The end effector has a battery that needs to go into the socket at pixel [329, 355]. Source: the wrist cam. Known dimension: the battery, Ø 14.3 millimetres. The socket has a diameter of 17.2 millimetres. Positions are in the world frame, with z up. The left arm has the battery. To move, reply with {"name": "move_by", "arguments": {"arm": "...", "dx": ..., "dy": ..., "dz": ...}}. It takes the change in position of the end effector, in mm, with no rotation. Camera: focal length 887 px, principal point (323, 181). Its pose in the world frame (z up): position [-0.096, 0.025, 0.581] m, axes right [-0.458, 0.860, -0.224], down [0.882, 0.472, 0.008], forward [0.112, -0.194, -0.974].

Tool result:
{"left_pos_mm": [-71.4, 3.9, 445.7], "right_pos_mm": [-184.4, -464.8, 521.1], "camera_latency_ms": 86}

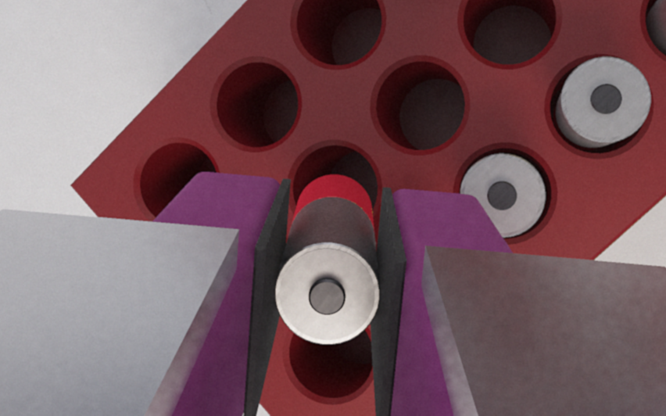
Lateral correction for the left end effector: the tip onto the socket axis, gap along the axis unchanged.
{"name": "move_by", "arguments": {"arm": "left", "dx": 26.4, "dy": 11.5, "dz": 0.0}}
